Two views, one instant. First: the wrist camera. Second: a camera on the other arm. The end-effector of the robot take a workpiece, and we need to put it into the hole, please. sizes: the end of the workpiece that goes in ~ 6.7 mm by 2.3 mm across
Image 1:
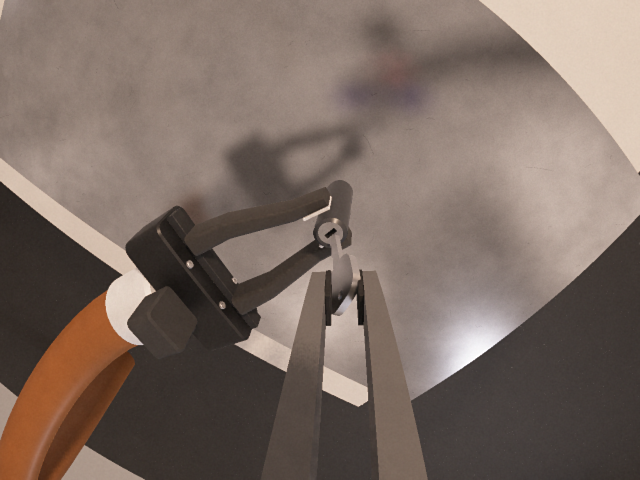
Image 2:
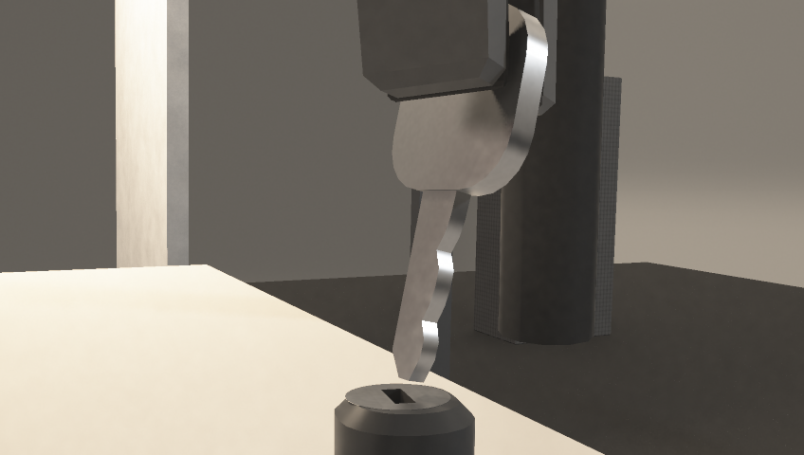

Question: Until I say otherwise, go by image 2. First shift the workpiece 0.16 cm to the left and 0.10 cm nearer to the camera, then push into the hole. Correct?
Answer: Not yet. Tilt the workpiece's tail end 10° to the left and 8° nearer to the camera, pivoting on its tip. Roll it 21° clockwise, as seen from its tail end. Then make that move, and guide it straight in.
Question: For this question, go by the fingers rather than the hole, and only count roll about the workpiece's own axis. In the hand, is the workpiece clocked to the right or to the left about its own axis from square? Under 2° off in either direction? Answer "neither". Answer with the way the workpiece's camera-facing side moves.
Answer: left
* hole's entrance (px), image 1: (330, 233)
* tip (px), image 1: (333, 236)
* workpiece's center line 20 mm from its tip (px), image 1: (338, 262)
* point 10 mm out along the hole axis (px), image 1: (328, 243)
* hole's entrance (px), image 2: (398, 396)
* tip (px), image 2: (411, 380)
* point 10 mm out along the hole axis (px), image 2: (398, 313)
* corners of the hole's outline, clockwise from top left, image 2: (380, 390), (400, 389), (416, 403), (395, 404)
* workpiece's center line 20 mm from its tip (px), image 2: (441, 219)
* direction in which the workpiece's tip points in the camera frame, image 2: [-0.19, 0.98, -0.09]
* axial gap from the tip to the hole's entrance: 0.18 cm
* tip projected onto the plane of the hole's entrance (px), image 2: (410, 394)
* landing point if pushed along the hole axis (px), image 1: (333, 235)
